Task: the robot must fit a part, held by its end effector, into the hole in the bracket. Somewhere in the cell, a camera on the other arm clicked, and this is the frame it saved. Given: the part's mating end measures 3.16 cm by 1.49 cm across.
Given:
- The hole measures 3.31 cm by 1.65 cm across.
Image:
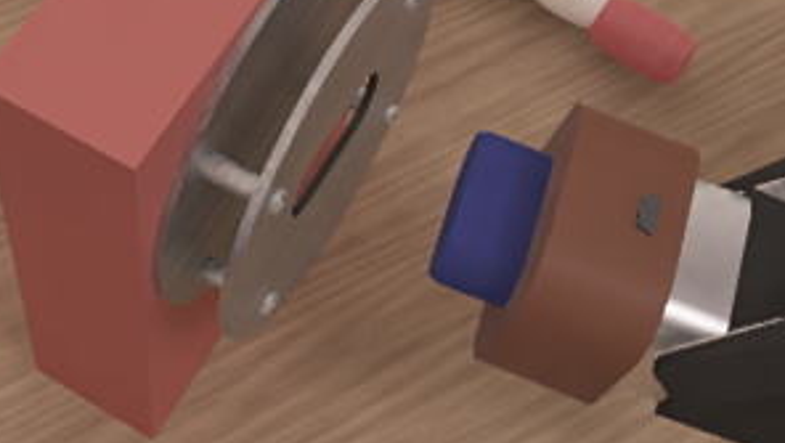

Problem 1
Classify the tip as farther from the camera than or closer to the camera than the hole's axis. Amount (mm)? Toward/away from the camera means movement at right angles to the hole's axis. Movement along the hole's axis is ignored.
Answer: Can't tell exactly from this view: somewhere between 0.0 mm and 11.0 mm farther. A closer look or another angle would help.
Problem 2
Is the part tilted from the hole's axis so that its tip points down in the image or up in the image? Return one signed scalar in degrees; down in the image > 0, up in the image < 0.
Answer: 5.8
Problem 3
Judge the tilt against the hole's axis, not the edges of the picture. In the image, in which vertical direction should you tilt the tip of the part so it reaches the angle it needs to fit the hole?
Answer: Up
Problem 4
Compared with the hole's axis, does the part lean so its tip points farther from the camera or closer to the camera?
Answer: closer
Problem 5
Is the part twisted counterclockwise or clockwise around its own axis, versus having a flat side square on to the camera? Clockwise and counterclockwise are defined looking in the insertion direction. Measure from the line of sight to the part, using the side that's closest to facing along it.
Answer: clockwise
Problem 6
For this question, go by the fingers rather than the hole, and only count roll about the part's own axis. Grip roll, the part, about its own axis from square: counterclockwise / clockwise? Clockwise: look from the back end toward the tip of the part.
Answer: counterclockwise
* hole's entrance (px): (336, 143)
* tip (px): (454, 202)
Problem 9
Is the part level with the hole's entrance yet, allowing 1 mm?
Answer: no
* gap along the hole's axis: 23.6 mm
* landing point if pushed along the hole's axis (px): (342, 144)
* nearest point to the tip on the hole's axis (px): (450, 202)
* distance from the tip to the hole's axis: 5.5 mm
